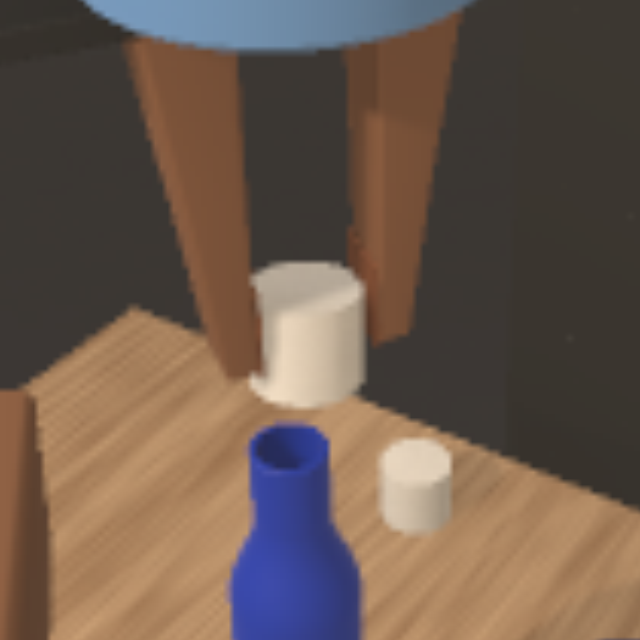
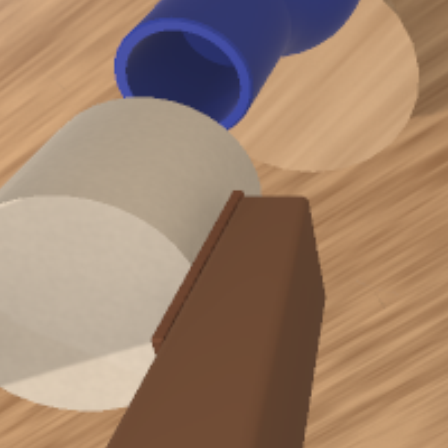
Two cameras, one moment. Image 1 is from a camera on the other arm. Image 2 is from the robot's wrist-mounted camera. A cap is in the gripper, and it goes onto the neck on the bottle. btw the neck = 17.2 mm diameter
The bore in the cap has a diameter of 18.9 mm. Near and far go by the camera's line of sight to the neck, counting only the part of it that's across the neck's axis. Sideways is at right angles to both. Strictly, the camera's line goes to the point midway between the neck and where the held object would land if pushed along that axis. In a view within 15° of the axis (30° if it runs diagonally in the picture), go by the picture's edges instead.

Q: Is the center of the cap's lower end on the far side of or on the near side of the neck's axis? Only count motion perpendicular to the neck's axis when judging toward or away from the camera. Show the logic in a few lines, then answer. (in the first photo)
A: The first photo: leading end at (305, 378), neck at (288, 447)
The second photo: leading end at (154, 192), neck at (183, 80)
Let g be the gap along the axis, d the offset away from the first photo's camera, and s the offset to the right in the first photo
s ≈ 4.2 mm
In the first photo it looks 13.6 mm out along the axis: 0.77 g + 0.64 d - 0.01 s = 13.6
In the second photo it looks 11.5 mm out along the axis: 0.57 g - 0.75 d - 0.32 s = 11.5
Solving: g = 19.6 mm, d = -2.2 mm
So: near side
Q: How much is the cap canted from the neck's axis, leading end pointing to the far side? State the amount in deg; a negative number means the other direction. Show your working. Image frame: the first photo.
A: Leading end at (305, 378)
20 mm back along its center line: (304, 290)
If it were straight, that would be at (302, 296)
The difference has a component of 5.7 px to the far side
At about 2.83 px/mm, that's 5.7 / 2.83 = 2.0 mm
Its rear end leans asin(2.0 / 20) = 6° that way, so its leading end points to the near side
So: -6
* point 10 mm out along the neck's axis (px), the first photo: (286, 409)
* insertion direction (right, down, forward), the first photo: [0.03, 0.87, 0.49]
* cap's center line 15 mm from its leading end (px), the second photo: (99, 271)
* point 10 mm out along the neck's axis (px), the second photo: (152, 120)
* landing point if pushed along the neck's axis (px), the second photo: (214, 104)
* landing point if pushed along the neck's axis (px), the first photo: (308, 453)
